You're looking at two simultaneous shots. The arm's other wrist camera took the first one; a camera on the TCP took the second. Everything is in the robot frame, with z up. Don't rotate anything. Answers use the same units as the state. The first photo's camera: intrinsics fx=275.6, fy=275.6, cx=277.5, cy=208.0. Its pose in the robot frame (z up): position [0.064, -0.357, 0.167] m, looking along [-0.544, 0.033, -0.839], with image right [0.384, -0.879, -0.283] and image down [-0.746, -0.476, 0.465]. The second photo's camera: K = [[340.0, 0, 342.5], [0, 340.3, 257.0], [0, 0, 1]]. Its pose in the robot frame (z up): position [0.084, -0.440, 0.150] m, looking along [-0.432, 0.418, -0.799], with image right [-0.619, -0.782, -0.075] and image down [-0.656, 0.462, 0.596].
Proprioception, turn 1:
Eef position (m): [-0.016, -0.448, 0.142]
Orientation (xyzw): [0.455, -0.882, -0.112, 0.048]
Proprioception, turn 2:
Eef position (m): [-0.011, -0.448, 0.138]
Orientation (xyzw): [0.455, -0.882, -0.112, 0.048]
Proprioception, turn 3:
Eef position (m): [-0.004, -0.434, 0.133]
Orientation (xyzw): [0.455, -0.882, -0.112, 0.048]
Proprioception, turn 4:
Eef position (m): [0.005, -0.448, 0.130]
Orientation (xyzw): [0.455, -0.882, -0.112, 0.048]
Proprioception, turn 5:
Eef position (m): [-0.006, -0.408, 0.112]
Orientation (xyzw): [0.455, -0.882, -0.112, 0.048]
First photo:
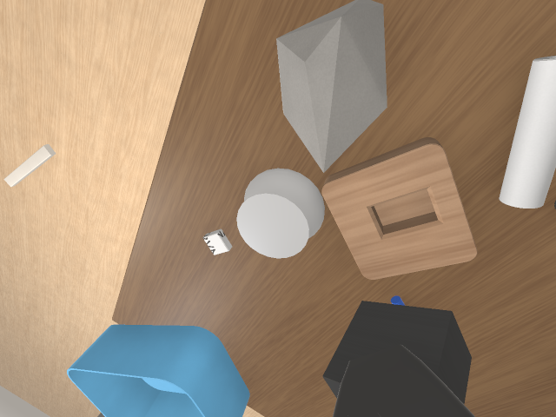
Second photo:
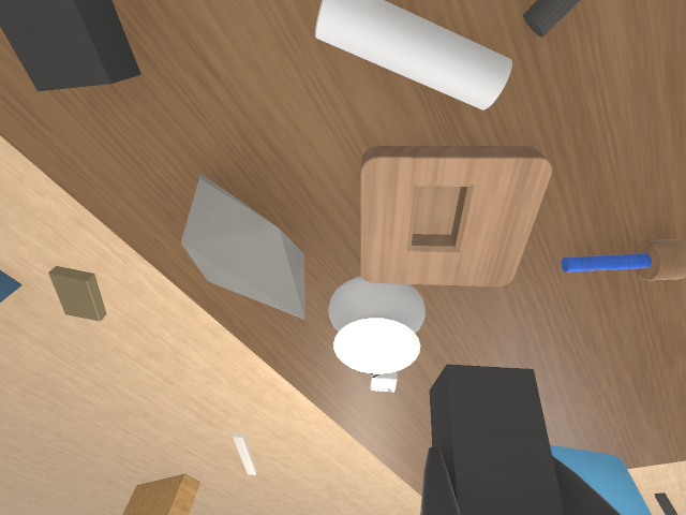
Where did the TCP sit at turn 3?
[-0.004, -0.434, 0.133]
